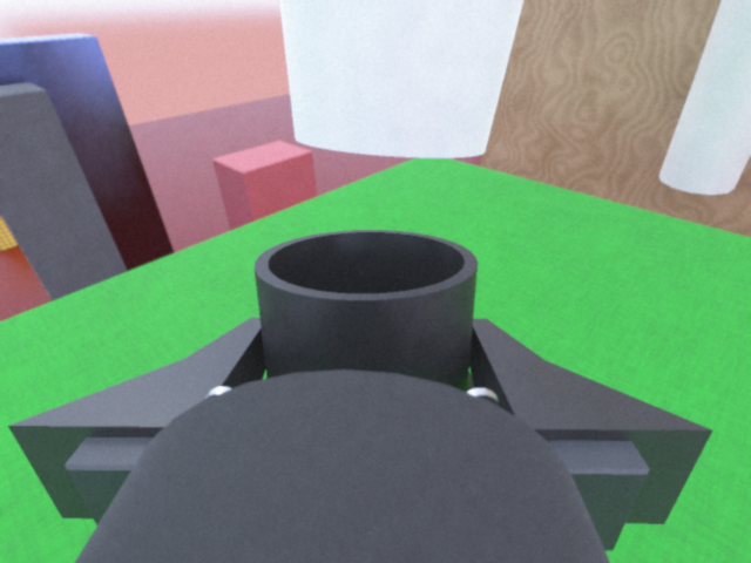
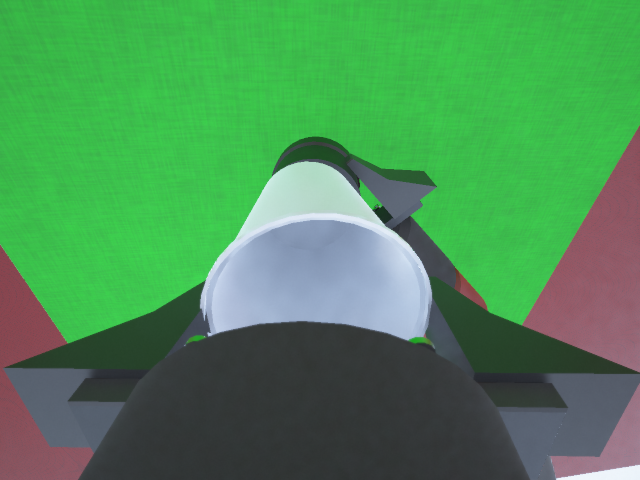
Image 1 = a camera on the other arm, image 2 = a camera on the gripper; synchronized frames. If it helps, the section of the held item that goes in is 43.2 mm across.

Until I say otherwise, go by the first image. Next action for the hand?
Swing the held item's tail end 4° left and 4° away from the camera, pivoting on its leading end. Shift the held item 5.6 mm left and 7.6 mm towards the camera. Then push it straight in.
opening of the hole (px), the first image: [366, 256]
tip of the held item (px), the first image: [390, 143]
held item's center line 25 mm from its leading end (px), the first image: [399, 17]
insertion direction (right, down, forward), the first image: [0.00, 0.94, 0.35]
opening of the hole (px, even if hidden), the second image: [313, 207]
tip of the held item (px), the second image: [308, 208]
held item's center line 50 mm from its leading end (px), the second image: [313, 267]
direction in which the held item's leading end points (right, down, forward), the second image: [-0.08, -0.45, 0.89]
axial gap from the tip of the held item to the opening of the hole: 25.2 mm
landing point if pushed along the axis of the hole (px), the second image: [310, 190]
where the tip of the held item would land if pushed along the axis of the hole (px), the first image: [389, 247]
